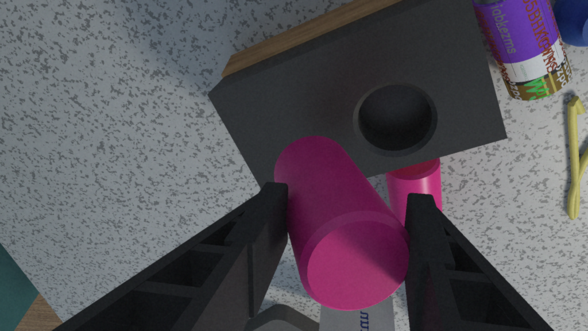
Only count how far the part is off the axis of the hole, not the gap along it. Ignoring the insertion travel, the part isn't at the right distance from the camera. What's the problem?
It's too far from the camera.
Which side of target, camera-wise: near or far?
Far.
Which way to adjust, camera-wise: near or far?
Near.
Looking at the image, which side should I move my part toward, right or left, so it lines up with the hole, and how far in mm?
Right, 29.1 mm
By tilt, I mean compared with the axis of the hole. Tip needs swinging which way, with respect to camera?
Toward the camera.
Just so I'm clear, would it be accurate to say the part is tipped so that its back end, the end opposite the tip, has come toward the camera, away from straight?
Yes
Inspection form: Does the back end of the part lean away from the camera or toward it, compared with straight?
The back end leans 11° toward the camera.
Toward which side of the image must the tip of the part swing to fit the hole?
Right
